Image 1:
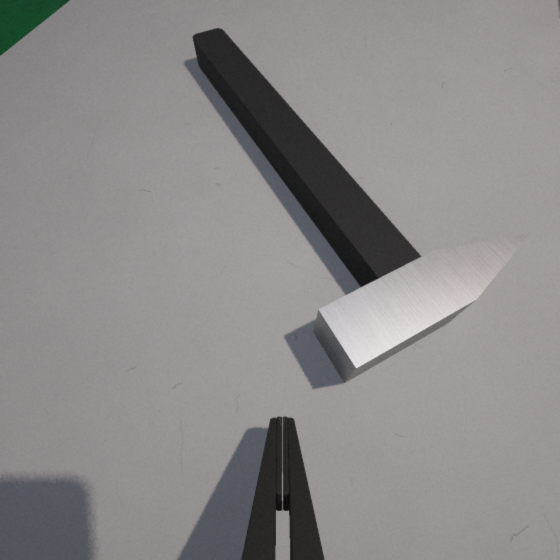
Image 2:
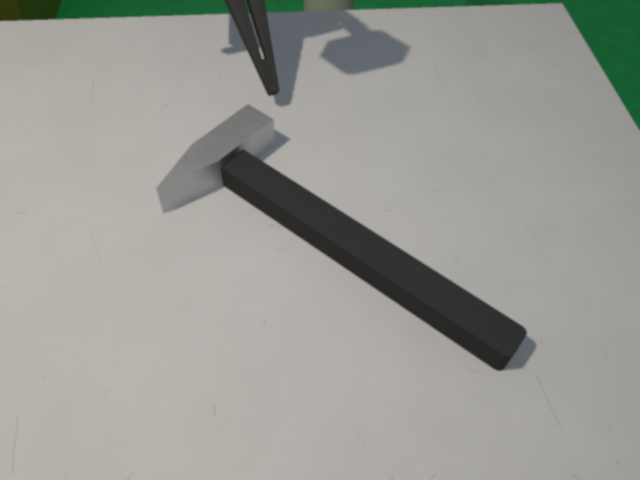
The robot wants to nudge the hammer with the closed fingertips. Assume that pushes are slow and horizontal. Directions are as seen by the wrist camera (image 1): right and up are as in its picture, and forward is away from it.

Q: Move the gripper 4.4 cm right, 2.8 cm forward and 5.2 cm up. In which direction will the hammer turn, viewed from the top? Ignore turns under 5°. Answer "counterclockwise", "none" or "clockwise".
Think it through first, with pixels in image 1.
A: The push goes from (282, 424) to (382, 279).
In image 1, it goes mostly up.
The center of mass is at (388, 275).
The push's line passes through the center of mass.
Pushing up, through the center of mass, slides it with almost no turn.
Answer: none

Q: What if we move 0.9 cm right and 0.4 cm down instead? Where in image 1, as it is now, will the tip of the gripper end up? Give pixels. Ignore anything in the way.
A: (306, 435)
